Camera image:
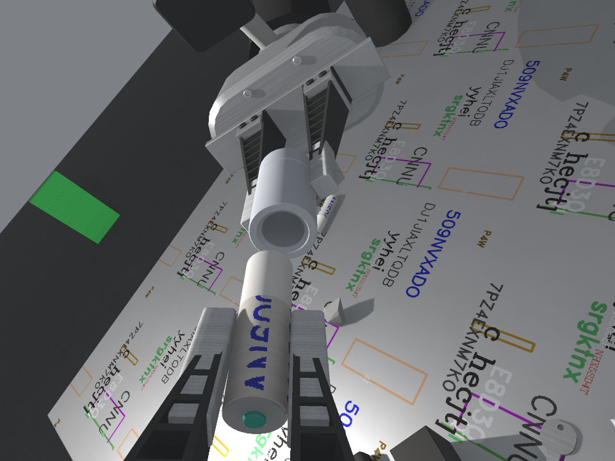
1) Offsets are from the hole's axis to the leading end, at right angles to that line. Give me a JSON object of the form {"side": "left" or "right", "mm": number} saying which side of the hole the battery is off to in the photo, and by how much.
{"side": "left", "mm": 3.3}

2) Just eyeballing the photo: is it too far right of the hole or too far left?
It's too far left.
